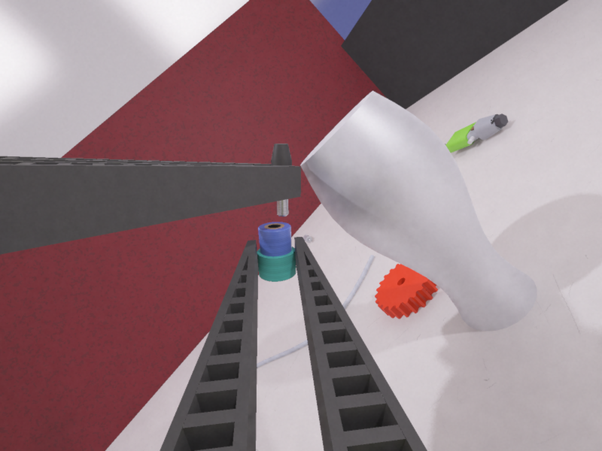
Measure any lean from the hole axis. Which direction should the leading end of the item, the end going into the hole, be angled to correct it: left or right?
right
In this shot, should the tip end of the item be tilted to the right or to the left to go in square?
It should be tilted to the right.
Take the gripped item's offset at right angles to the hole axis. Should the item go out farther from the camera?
No
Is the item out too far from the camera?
Yes
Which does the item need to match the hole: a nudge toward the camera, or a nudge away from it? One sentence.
It needs a nudge toward the camera.
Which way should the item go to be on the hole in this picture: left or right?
left
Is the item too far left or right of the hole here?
right
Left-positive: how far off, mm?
-4 mm
